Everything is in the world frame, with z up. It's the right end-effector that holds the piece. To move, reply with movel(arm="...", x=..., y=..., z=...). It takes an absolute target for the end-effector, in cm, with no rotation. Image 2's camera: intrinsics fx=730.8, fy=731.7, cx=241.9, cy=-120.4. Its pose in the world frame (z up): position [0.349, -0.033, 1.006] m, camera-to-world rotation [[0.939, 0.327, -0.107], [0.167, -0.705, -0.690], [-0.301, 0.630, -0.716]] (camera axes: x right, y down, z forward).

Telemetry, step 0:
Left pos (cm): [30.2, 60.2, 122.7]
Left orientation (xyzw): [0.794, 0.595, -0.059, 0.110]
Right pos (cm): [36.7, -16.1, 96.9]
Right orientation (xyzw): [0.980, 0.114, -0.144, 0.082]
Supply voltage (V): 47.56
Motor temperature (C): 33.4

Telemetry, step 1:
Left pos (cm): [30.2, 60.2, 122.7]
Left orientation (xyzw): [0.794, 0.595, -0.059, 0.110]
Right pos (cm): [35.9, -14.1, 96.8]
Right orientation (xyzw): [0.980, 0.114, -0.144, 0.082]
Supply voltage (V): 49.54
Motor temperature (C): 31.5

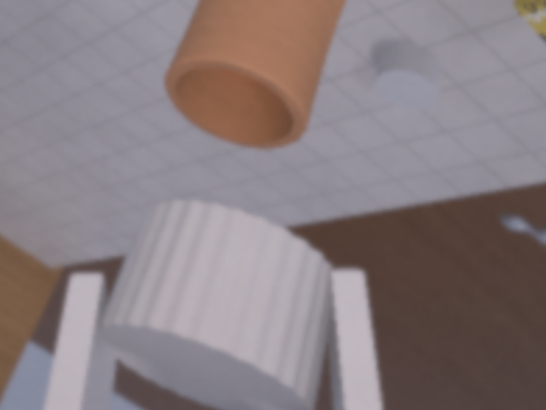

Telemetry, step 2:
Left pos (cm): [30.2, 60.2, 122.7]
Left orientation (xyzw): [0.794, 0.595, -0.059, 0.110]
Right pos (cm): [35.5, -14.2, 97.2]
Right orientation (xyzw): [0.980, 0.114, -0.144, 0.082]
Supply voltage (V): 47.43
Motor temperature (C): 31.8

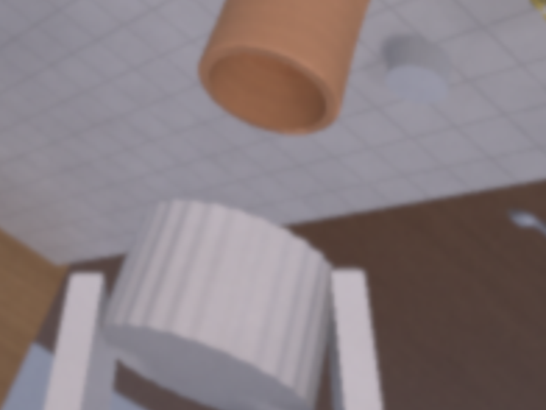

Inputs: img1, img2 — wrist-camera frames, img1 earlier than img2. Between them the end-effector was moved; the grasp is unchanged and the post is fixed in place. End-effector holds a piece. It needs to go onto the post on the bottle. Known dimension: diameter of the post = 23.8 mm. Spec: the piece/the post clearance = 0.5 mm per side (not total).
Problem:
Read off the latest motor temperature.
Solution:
31.8 C

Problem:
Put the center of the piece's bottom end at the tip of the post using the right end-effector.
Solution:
movel(arm="right", x=35.2, y=-13.8, z=94.9)
